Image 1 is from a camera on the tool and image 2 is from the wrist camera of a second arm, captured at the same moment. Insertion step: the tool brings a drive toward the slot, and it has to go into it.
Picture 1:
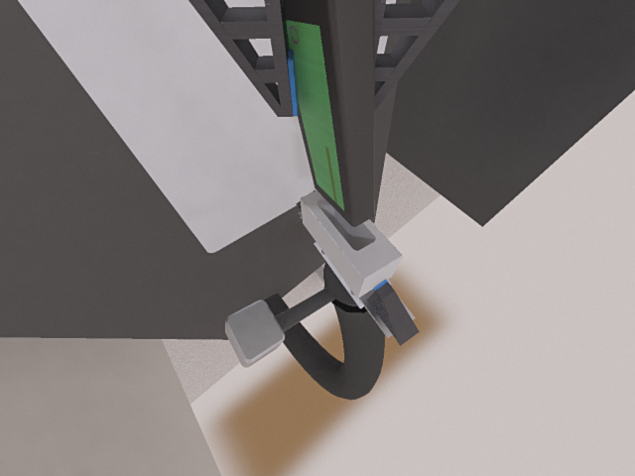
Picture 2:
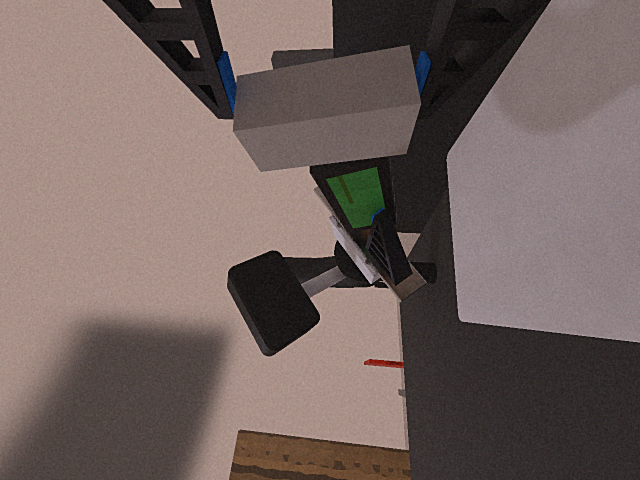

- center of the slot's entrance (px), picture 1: (344,219)
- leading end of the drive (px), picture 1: (342,200)
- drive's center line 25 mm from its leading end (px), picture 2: (358,189)
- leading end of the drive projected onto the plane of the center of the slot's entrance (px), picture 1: (340,215)
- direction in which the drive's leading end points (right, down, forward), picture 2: [-0.33, -0.34, -0.88]
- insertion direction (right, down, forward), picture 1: [0.02, 0.54, 0.84]
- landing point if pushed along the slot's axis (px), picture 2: (345,136)
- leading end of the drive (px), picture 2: (346,154)
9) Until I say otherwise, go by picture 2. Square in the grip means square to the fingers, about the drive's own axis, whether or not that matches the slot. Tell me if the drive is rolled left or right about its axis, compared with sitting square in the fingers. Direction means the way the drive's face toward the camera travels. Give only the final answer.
left
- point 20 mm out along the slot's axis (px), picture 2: (341,170)
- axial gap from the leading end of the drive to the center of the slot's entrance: 10 mm
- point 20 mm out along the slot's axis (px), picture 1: (348,186)
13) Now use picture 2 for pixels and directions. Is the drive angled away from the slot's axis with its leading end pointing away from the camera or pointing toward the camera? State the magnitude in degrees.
5° away
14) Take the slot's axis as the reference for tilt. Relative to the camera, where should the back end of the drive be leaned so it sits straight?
Away from the camera
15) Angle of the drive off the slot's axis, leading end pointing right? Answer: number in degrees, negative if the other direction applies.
-10
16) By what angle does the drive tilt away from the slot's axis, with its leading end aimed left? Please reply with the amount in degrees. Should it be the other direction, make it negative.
+10
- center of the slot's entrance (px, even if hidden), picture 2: (337,137)
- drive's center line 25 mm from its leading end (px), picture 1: (334,142)
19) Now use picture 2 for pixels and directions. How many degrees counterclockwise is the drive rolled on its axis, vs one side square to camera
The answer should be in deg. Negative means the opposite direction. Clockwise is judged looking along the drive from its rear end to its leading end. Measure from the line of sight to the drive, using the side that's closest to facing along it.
+11
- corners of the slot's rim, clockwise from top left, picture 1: (314,201), (335,191), (377,239), (355,252)
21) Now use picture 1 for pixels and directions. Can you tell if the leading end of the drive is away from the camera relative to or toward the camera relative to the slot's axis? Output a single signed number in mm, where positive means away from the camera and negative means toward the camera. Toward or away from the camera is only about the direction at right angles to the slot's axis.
+2
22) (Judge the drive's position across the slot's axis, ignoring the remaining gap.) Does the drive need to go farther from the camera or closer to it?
Closer to the camera, by 2 mm.
